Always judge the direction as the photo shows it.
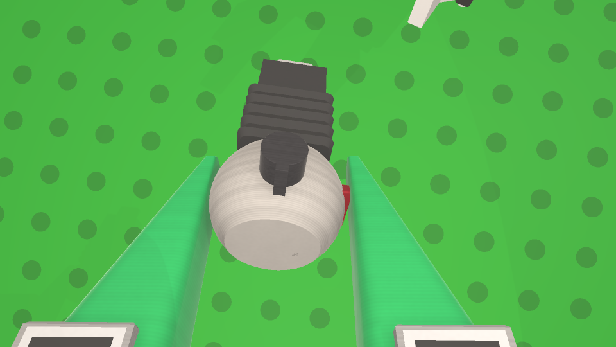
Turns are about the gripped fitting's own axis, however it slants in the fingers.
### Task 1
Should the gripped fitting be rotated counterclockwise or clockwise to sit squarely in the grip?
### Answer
Counterclockwise
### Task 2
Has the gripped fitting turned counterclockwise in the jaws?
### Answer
No
